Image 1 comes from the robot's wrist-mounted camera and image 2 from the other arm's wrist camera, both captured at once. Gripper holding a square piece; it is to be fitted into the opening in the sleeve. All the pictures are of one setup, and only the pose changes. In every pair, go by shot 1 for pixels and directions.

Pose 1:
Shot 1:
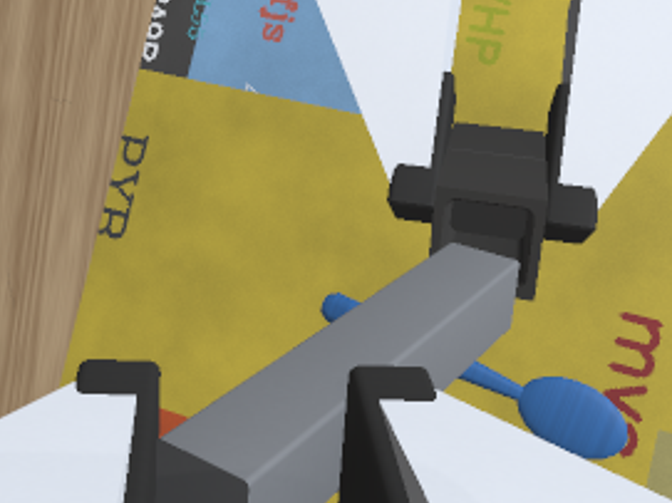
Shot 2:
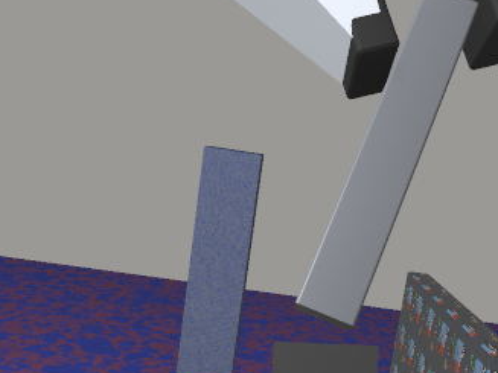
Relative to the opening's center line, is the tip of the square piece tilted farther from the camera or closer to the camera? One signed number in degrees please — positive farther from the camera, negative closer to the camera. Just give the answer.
1

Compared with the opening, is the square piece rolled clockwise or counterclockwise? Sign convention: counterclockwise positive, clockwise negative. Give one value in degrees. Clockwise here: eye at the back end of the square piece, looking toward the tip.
0

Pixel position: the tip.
(479, 285)

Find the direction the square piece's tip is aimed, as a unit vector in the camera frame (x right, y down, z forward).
[0.59, -0.19, 0.78]

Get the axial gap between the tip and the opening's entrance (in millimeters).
6

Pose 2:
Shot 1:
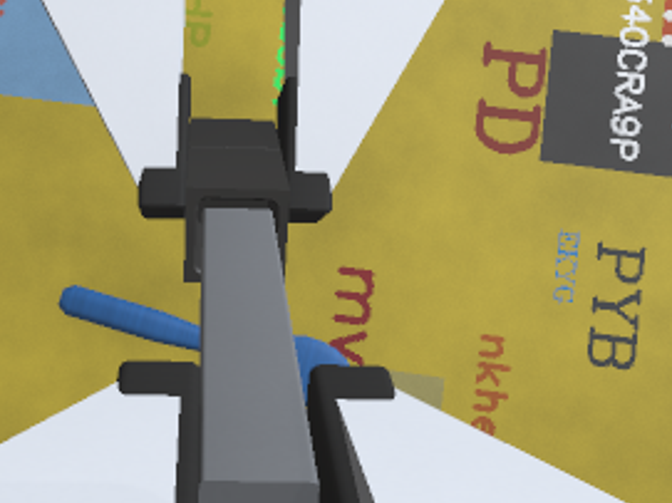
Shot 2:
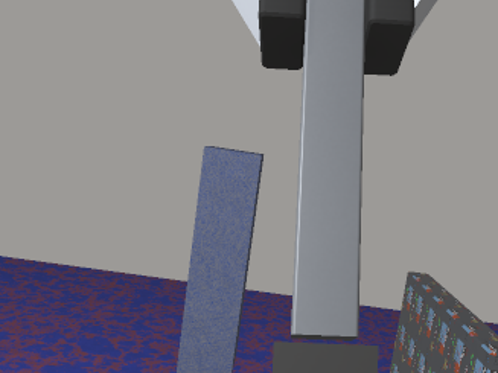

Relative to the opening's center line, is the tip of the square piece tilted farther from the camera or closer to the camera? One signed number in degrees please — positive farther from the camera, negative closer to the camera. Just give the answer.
0

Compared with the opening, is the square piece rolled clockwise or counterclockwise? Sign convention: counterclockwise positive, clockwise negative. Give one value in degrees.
0

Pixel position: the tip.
(236, 240)

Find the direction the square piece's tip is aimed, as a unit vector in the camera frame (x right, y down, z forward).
[-0.03, -0.29, 0.96]

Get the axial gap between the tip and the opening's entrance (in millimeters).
1

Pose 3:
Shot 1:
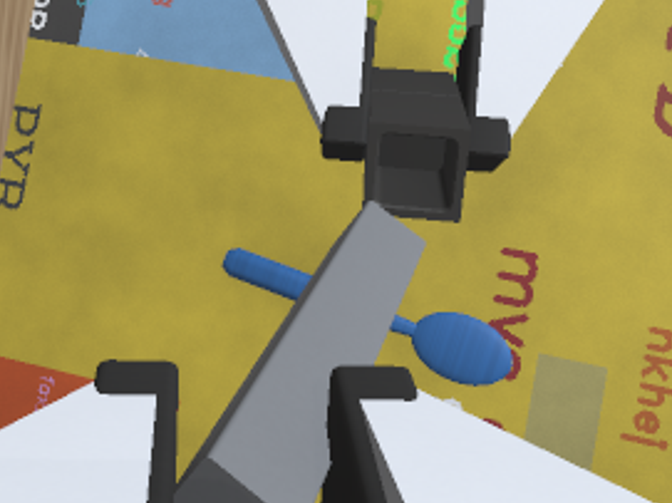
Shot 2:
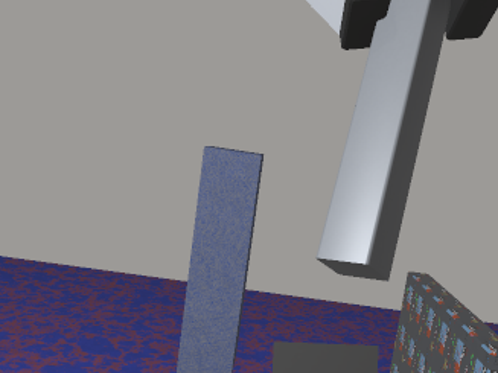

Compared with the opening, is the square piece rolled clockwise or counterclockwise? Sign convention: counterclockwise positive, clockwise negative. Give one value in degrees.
-31

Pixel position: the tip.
(377, 245)

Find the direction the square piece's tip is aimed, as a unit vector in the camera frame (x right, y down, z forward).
[0.34, -0.28, 0.90]

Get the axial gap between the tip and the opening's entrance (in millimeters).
15

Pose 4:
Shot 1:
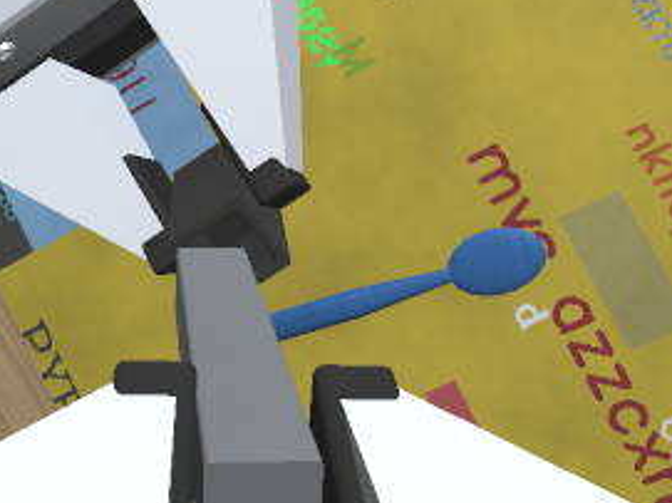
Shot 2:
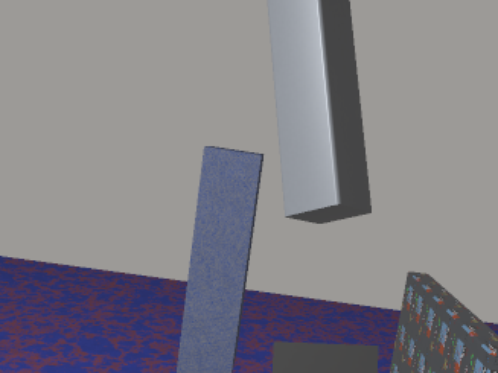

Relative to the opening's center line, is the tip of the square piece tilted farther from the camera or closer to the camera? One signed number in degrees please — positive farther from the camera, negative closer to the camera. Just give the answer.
7

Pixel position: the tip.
(210, 280)

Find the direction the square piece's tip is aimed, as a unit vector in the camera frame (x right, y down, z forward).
[-0.10, -0.17, 0.98]

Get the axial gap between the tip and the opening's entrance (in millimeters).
22
